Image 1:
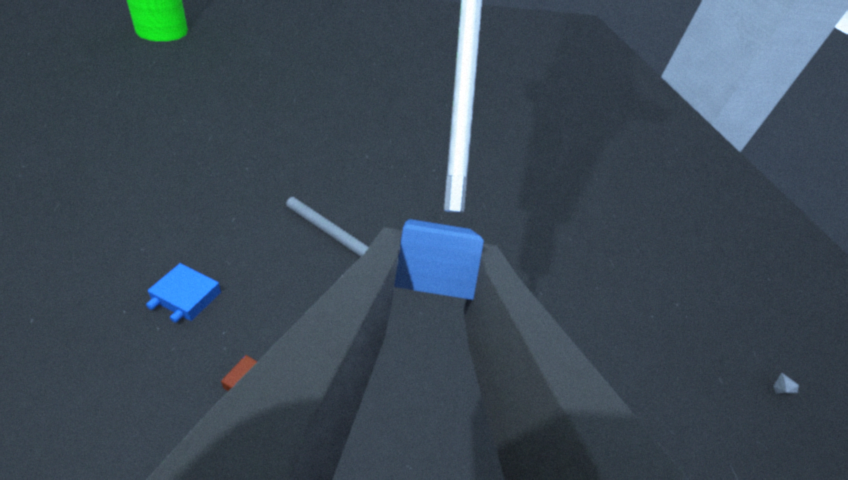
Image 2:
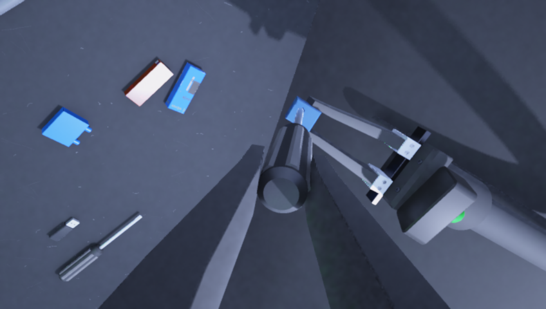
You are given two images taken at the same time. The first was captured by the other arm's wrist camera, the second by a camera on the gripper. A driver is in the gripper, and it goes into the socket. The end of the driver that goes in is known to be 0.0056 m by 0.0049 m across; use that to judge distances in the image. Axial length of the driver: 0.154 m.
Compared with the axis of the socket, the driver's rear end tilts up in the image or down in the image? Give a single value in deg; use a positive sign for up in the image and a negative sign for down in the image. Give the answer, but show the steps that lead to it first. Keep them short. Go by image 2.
Tip at (300, 110)
50 mm back along its center line: (297, 124)
If it were straight, that would be at (304, 122)
The difference has a component of 2.6 px down in the image
At about 1.44 px/mm, that's 2.6 / 1.44 = 1.8 mm
Its rear end leans asin(1.8 / 50) = 2° that way, so its tip points up in the image
Final answer: -2

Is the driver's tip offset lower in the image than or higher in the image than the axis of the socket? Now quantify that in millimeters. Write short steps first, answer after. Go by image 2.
Tip at (300, 110), socket at (301, 110)
Gap along the axis ≈ 4.4 mm
Pushed straight in, it lands at (300, 109)
Its miss has a component of 1.1 px up in the image
Scale that way ≈ 1.17 px/mm
Offset = 1.1 / 1.17 = 0.9 mm
Final answer: higher, 0.9 mm

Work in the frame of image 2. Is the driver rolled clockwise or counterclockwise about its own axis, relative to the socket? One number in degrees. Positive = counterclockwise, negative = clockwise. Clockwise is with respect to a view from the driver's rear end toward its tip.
1

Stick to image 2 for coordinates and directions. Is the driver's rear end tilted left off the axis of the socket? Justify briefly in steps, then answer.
Tip at (300, 110)
50 mm back along its center line: (297, 124)
If it were straight, that would be at (304, 122)
The difference has a component of 7.1 px left
At about 1.47 px/mm, that's 7.1 / 1.47 = 4.8 mm
Its rear end leans asin(4.8 / 50) = 6° that way, so its tip points right
Final answer: yes

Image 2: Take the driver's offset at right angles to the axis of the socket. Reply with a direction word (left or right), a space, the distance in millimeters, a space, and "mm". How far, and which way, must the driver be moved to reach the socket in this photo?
right 0.8 mm

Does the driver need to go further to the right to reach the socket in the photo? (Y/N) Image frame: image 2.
Y
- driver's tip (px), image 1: (454, 211)
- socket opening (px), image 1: (450, 227)
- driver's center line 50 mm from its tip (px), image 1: (468, 32)
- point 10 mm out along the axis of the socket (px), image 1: (456, 192)
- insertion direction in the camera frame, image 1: [-0.16, 0.98, 0.10]
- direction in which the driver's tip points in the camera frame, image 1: [-0.08, 1.00, 0.04]
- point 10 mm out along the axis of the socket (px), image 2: (301, 112)
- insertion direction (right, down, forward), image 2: [0.04, -0.30, 0.95]
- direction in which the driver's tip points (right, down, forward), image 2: [0.13, -0.33, 0.93]
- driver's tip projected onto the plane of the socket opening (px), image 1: (451, 227)
